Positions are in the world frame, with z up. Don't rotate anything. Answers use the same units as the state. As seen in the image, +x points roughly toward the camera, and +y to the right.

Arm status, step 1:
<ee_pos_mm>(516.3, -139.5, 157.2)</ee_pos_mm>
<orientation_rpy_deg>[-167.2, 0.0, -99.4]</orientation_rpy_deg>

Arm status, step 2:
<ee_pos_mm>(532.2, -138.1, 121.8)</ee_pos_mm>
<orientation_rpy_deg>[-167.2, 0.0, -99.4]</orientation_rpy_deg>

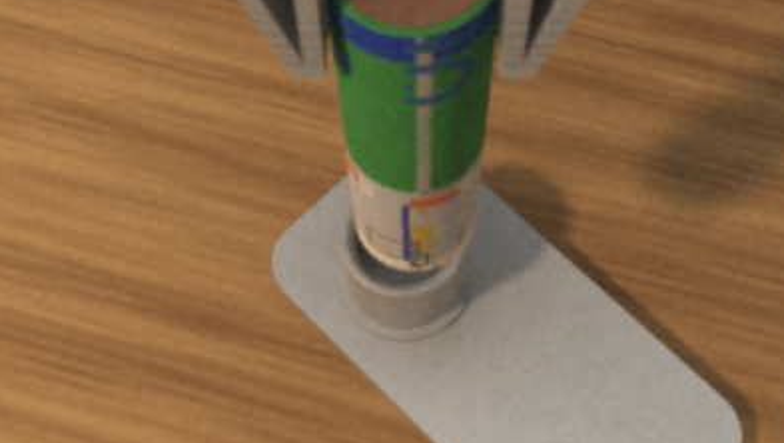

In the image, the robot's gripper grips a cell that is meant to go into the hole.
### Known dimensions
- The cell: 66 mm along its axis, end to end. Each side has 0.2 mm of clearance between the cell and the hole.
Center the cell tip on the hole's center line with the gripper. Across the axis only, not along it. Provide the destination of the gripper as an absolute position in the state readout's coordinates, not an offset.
(520.8, -138.3, 121.8)
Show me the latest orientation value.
[-167.2, 0.0, -99.4]
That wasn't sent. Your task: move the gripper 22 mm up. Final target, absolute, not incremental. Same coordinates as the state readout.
(532.2, -138.1, 143.8)
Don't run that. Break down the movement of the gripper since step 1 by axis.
(15.9, 1.4, -35.4)
